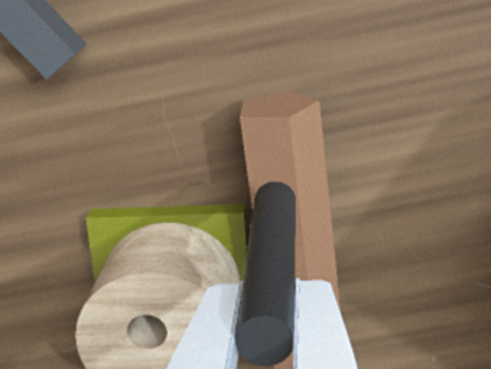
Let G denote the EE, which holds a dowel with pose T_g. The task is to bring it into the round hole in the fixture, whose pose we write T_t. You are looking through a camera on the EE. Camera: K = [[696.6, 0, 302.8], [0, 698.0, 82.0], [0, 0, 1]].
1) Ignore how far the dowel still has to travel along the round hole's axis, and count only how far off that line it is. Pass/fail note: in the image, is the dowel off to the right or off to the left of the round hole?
Off to the right

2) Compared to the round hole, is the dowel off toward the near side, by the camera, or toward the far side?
Toward the near side, 37.4 mm.

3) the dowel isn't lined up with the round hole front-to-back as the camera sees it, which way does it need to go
back, away from the camera
